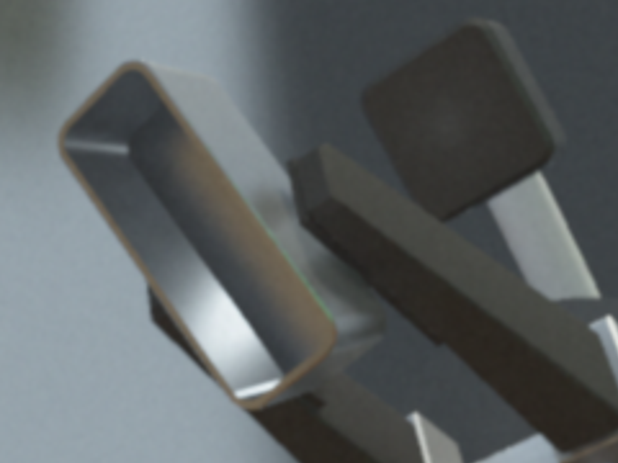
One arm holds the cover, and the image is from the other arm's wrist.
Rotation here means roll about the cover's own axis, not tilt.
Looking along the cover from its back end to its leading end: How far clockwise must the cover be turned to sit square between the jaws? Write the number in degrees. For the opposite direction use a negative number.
-9
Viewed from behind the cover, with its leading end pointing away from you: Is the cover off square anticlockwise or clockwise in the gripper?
Clockwise
